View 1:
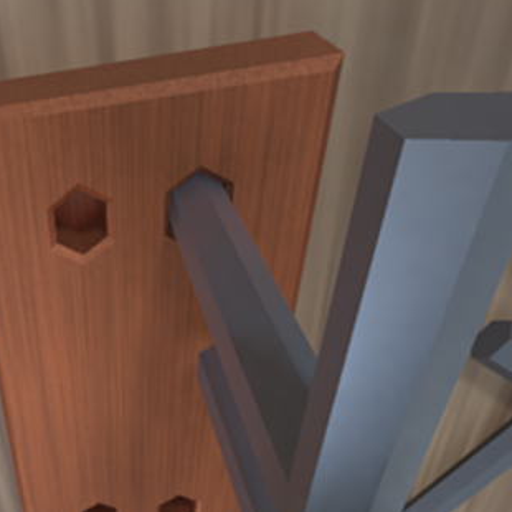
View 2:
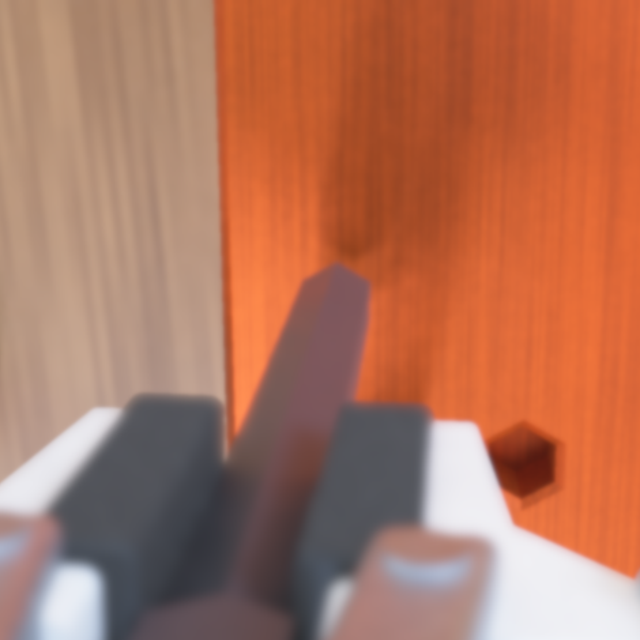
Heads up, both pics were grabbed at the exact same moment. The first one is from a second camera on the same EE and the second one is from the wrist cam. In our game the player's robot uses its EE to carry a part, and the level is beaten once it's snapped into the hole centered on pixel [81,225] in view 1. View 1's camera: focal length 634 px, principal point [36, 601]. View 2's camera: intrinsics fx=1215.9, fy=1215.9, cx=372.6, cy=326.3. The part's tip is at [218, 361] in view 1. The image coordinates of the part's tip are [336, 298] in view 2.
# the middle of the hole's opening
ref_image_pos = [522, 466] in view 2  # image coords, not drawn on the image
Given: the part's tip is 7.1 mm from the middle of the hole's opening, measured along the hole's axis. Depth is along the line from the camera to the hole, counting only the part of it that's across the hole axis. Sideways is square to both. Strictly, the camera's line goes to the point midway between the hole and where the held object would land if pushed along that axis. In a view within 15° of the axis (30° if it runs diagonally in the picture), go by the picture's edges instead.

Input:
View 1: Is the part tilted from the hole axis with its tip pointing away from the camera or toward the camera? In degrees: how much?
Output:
away, 2°
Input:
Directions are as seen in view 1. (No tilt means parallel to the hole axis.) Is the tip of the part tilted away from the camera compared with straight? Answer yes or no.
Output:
yes
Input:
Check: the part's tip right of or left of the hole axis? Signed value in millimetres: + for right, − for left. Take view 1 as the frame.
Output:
+16
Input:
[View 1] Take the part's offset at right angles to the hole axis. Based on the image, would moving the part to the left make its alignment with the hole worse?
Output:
No
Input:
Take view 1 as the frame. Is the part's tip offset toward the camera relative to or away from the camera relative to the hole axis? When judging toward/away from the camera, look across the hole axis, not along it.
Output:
away
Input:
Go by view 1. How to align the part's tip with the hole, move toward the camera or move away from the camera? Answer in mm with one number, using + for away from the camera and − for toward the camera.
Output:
-29
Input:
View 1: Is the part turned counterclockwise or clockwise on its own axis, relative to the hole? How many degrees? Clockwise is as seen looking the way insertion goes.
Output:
clockwise, 1°
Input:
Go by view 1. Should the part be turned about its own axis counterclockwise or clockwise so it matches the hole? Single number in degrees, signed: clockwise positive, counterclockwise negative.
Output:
-1
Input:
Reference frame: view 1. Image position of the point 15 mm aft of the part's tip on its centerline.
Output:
[236, 405]
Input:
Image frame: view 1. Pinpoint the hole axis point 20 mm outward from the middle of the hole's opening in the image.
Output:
[88, 279]
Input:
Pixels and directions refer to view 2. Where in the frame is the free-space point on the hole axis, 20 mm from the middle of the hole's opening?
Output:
[534, 529]
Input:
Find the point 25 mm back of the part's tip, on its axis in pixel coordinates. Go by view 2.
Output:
[317, 364]
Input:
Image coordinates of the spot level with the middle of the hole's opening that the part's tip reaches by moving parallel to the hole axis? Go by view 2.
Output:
[340, 285]
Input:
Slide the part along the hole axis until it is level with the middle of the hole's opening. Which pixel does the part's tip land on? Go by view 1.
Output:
[211, 342]
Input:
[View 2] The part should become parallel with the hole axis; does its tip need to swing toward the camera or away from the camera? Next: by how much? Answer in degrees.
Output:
away, 2°
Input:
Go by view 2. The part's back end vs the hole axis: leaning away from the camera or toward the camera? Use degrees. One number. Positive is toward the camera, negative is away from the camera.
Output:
-2
